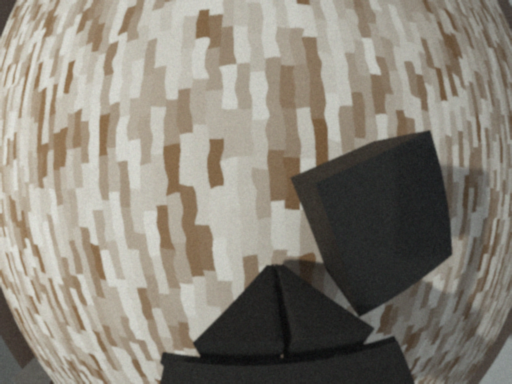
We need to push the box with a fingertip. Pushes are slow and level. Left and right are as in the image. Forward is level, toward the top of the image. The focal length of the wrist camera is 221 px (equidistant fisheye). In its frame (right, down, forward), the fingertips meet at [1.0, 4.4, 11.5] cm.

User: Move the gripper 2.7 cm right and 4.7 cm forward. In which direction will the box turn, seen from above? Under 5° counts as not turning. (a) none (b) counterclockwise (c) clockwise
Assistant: c

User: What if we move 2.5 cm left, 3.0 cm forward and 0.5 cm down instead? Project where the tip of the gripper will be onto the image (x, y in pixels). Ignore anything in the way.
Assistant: [227, 216]
